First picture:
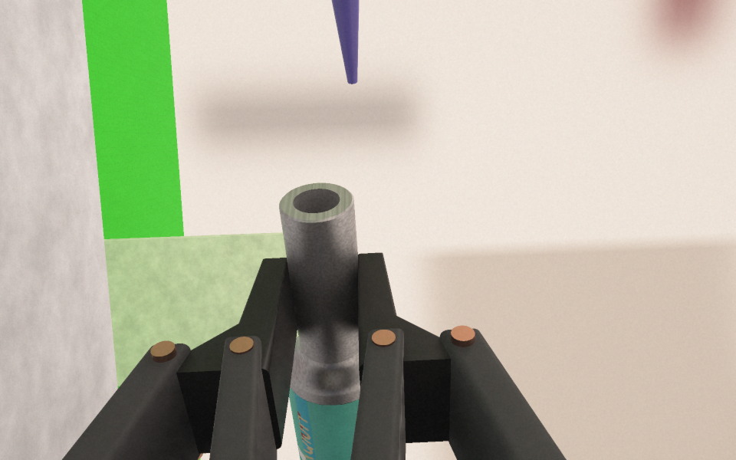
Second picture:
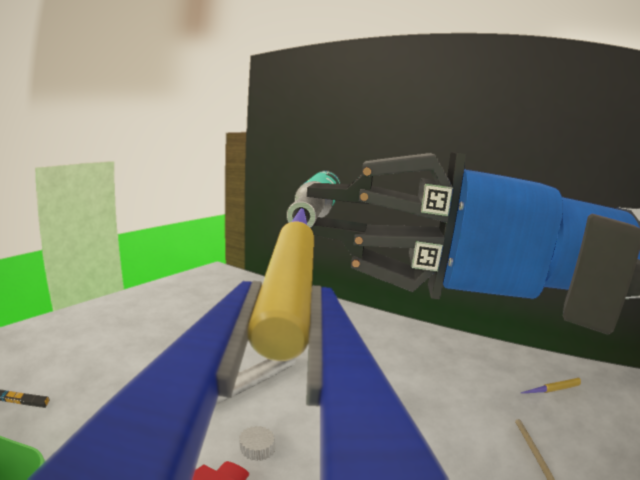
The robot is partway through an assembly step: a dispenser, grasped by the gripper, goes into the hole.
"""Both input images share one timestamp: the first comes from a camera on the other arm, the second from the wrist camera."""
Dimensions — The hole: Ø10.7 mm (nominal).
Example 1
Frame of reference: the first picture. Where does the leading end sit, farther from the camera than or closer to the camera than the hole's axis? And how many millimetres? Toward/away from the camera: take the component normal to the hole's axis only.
5.6 mm closer

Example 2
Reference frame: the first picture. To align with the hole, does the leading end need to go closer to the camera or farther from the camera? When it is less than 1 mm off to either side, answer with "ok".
farther

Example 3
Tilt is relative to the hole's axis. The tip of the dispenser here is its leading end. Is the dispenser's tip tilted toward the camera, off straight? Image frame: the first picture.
No.

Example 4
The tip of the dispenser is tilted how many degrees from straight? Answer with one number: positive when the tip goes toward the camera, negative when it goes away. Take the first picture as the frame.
-7.5°

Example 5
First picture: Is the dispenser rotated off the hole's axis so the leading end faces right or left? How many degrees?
1.3° right

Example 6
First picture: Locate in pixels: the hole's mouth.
(316, 200)

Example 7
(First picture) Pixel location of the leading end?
(352, 81)

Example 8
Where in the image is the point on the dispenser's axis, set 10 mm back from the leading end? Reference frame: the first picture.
(348, 32)

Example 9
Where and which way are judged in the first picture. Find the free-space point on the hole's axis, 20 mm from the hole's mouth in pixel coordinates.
(307, 118)

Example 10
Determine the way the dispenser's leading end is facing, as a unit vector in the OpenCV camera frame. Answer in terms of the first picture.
[0.06, 0.75, 0.66]

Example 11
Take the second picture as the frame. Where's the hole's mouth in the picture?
(301, 216)

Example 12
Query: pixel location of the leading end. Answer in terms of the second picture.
(301, 210)

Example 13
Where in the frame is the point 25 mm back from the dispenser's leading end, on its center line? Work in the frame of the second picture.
(299, 224)

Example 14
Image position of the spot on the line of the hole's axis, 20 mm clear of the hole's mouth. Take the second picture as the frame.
(294, 224)

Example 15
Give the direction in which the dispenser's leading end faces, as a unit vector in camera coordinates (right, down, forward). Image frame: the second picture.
[0.00, -0.30, 0.95]

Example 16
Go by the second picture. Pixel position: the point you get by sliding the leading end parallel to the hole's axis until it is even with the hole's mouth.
(311, 199)

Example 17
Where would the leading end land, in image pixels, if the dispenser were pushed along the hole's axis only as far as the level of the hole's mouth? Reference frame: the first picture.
(361, 209)
